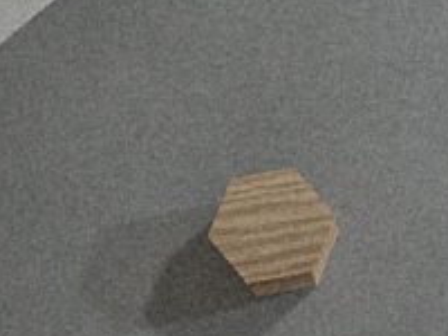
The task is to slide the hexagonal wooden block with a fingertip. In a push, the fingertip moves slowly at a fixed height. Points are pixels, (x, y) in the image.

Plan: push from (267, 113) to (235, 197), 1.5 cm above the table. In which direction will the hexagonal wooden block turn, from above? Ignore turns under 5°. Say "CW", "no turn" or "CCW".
CCW
